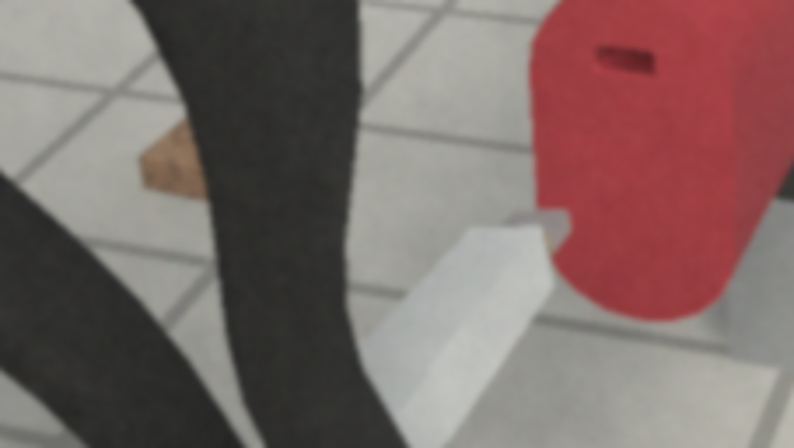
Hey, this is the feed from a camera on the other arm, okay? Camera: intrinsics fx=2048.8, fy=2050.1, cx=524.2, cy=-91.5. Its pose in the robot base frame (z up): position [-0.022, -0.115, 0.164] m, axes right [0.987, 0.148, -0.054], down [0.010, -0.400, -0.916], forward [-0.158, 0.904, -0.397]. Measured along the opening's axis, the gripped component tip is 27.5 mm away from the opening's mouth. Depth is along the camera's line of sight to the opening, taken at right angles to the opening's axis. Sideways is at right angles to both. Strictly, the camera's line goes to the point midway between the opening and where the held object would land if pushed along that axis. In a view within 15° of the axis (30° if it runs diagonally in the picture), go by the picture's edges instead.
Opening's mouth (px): (624,62)
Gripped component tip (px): (542,220)
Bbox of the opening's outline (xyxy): [595, 46, 653, 77]
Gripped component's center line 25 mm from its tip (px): (422,368)
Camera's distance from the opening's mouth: 19.8 cm
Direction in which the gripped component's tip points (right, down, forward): [0.36, -0.31, 0.88]
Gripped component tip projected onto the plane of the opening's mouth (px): (645,72)
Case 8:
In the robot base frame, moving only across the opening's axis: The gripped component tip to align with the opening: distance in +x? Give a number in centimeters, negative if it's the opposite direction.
-0.20
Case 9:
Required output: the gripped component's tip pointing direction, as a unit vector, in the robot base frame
[0.22, 0.97, -0.09]
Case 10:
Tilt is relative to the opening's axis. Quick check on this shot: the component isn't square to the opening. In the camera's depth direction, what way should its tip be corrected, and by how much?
Toward the camera, 4°
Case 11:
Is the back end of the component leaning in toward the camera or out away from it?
toward
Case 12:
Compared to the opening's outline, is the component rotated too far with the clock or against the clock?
against
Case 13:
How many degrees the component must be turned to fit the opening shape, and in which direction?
11° clockwise
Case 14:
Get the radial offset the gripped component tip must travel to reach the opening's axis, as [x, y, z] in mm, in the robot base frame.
[-2.0, 0.5, 0.8]
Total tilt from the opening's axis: 5 deg
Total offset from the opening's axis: 0.23 cm
